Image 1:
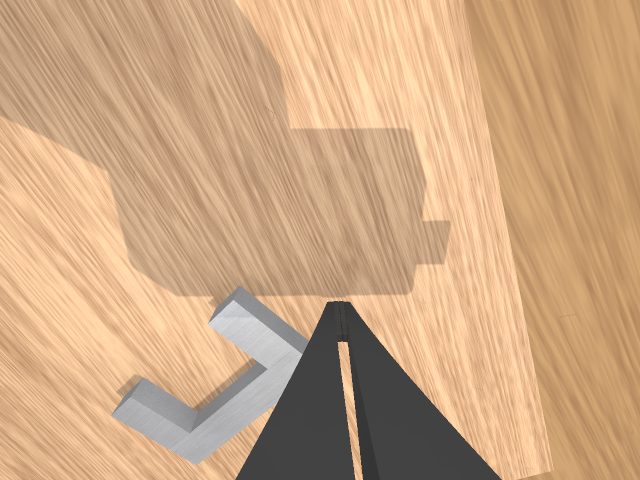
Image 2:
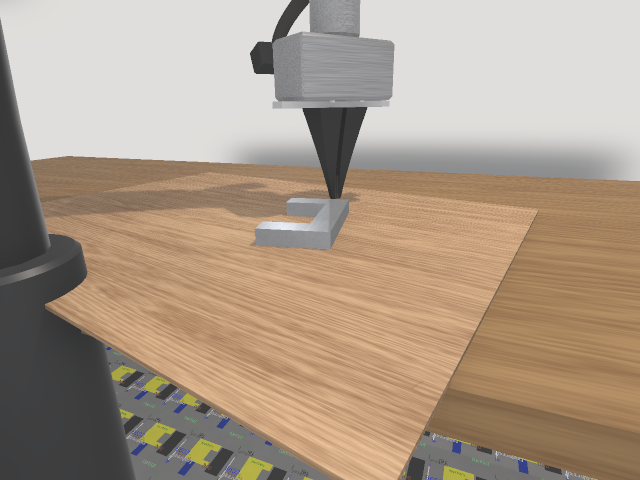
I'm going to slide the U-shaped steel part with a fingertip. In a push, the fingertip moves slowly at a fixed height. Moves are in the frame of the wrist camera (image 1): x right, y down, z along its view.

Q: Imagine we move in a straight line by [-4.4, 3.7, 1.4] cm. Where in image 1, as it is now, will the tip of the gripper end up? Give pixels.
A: [252, 369]

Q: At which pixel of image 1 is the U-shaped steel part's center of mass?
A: [226, 389]

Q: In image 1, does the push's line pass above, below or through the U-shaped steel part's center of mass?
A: Through it

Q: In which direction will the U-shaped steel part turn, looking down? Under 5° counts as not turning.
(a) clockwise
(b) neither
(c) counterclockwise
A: b

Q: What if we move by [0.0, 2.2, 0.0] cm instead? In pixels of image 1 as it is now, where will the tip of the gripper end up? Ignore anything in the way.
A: [338, 350]

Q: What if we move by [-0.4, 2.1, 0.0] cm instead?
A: [329, 348]

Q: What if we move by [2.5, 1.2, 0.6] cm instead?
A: [388, 325]

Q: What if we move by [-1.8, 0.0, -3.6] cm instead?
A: [294, 325]

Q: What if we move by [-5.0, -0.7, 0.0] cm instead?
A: [233, 289]
